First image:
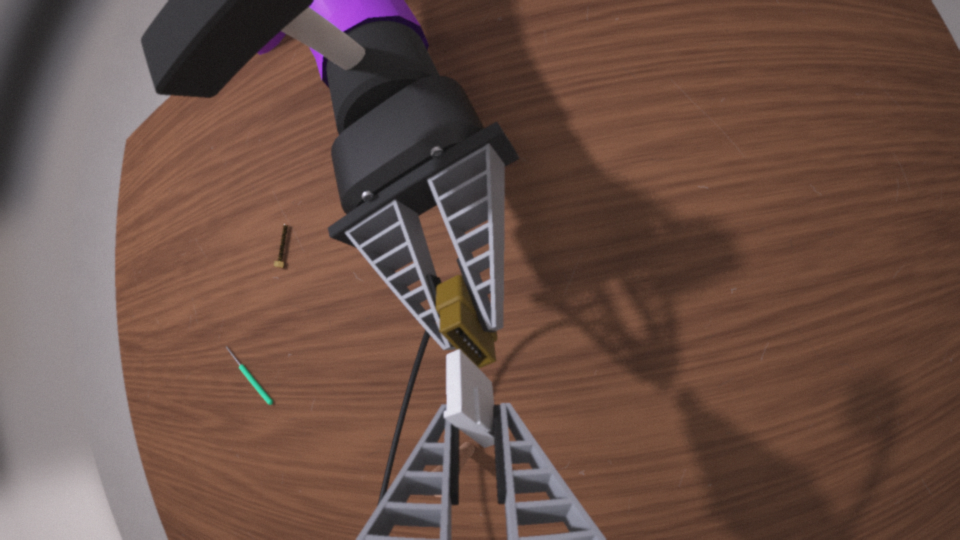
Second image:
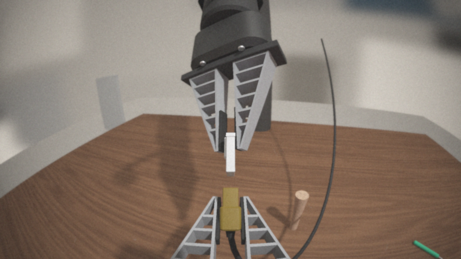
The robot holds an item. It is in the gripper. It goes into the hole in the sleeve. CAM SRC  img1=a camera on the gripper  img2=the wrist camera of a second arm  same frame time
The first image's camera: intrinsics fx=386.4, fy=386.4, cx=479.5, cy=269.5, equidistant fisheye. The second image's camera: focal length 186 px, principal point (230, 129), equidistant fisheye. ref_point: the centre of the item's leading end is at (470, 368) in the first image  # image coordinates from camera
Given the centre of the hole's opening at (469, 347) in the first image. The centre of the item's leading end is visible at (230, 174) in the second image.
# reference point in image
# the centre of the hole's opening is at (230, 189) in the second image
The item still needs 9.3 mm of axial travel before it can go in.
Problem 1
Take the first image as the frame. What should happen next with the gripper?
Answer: It's lined up and straight, so guide it straight in.
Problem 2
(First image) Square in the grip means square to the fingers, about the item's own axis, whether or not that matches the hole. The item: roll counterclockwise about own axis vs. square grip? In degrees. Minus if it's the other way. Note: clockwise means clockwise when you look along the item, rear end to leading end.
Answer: 30.2
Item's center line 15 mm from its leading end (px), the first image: (472, 407)
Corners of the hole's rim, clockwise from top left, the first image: (445, 332), (459, 326), (491, 361), (477, 366)
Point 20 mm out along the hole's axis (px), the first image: (471, 395)
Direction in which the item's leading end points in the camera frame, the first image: [-0.06, -0.59, 0.81]
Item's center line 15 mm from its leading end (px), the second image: (230, 151)
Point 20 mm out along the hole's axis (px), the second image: (230, 157)
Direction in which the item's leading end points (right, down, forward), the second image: [0.00, 0.93, -0.38]
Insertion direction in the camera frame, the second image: [0.00, 0.93, -0.38]
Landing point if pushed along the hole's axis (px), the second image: (230, 189)
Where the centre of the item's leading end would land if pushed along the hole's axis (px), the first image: (469, 347)
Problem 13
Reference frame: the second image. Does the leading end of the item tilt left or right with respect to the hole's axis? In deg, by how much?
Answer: Left, 0.1°
